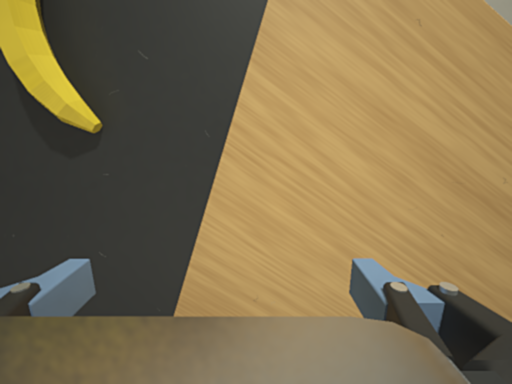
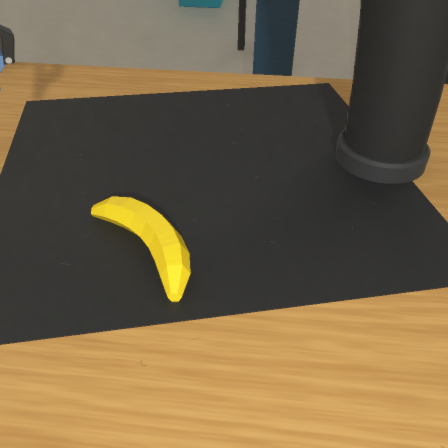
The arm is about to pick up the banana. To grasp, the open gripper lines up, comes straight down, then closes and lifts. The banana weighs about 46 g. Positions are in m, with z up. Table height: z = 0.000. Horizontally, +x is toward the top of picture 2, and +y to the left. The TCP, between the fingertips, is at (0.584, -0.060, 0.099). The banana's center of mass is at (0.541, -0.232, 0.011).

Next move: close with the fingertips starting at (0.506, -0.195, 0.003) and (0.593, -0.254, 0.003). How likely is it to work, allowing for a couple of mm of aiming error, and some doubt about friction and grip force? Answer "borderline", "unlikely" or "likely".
likely
